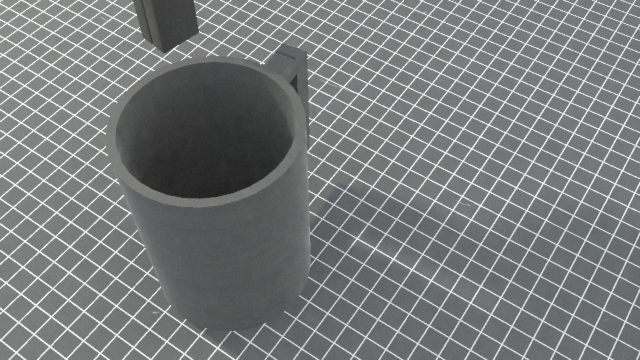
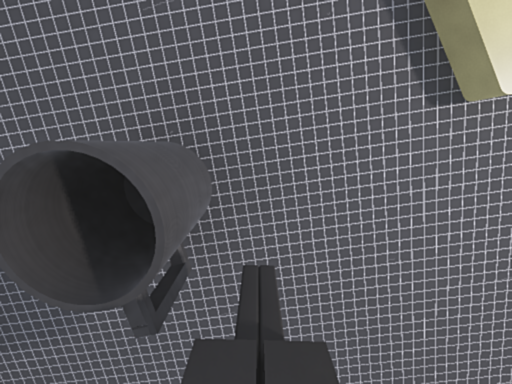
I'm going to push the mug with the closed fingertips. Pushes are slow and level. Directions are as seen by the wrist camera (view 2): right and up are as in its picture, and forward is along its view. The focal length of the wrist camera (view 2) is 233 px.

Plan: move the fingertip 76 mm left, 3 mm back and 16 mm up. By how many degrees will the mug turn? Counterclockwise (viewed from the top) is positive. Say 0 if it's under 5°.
-25
